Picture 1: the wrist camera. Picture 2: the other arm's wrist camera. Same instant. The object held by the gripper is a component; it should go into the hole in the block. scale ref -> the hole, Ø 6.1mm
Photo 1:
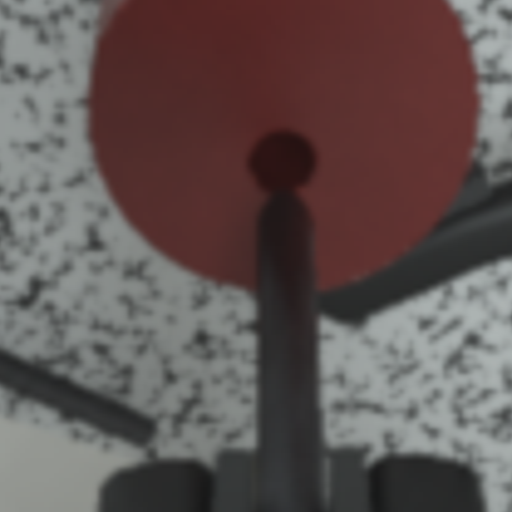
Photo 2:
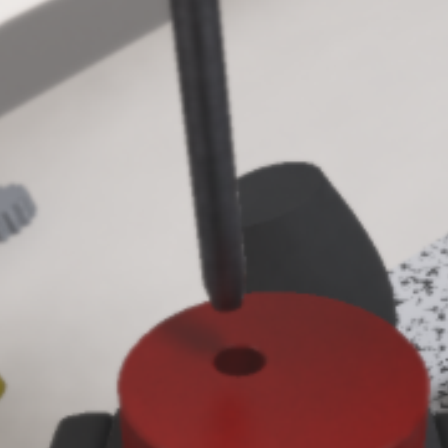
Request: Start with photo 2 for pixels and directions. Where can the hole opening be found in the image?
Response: (239, 359)
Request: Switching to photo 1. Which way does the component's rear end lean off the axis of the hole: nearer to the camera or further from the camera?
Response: further
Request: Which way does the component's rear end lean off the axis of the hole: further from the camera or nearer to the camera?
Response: further
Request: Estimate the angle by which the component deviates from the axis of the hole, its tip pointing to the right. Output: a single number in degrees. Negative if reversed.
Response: 3
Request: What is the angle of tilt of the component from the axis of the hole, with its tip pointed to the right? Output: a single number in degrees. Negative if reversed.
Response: 3
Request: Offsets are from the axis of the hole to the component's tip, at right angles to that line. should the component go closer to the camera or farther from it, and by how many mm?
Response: closer to the camera, 1.5 mm
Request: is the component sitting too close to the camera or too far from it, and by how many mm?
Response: too far from the camera, 1.5 mm
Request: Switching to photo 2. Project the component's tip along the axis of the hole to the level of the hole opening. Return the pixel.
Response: (228, 355)
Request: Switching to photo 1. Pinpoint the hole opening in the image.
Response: (283, 163)
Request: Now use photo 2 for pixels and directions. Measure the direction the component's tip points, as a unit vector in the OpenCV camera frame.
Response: [0.07, 0.89, 0.45]
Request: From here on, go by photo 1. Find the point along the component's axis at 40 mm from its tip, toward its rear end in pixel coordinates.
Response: (290, 470)
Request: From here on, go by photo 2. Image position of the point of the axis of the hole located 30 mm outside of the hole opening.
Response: (233, 115)
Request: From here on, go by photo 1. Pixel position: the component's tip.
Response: (284, 206)
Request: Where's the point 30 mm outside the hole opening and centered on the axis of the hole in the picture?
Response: (304, 296)
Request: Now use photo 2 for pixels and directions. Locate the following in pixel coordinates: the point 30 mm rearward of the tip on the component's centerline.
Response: (198, 38)
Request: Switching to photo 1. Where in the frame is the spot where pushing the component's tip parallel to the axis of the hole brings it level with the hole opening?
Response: (280, 179)
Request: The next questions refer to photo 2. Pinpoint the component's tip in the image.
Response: (227, 305)
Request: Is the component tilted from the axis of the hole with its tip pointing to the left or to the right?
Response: right
